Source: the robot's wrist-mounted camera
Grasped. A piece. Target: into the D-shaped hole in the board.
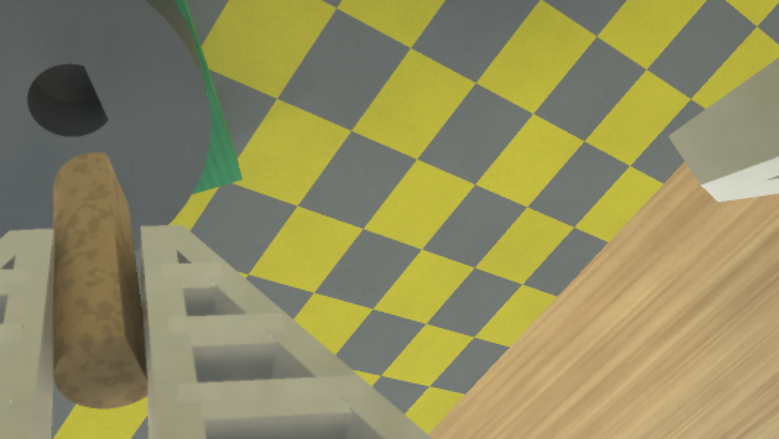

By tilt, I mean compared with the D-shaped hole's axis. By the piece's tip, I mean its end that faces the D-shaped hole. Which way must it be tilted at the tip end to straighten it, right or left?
right

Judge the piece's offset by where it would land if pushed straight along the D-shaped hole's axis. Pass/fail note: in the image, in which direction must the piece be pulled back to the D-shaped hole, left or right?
Left

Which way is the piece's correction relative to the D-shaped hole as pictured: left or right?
Left

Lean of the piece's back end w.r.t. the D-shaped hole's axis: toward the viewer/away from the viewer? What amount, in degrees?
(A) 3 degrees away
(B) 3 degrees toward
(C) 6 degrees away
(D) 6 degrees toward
B

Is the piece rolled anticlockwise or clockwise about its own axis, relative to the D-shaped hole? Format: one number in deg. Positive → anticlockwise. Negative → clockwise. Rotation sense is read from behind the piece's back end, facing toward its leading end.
-1

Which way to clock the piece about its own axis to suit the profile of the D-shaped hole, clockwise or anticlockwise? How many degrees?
1 degree anticlockwise

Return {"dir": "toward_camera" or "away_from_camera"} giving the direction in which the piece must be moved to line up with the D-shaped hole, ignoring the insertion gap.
{"dir": "toward_camera"}
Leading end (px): [95, 186]
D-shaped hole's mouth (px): [71, 101]
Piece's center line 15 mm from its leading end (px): [101, 270]
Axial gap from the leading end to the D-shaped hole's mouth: 13 mm
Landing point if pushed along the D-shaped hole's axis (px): [94, 124]
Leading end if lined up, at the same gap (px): [69, 163]
